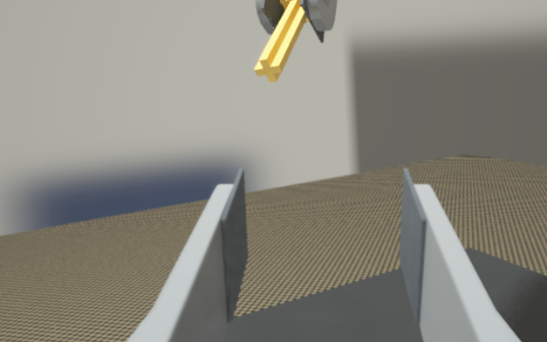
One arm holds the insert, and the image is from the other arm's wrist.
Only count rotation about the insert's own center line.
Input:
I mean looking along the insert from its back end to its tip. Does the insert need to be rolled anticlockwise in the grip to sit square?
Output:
Yes
